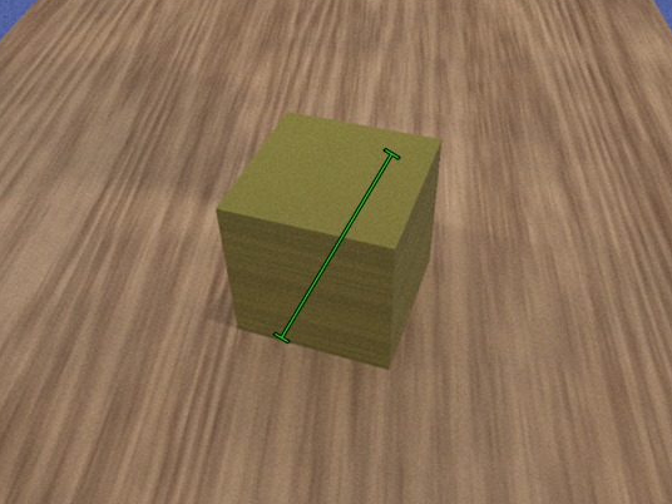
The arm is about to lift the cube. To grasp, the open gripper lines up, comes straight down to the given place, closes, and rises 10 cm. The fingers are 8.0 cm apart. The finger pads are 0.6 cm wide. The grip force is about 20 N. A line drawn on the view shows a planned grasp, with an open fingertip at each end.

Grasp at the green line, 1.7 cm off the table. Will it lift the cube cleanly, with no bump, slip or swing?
Yes.
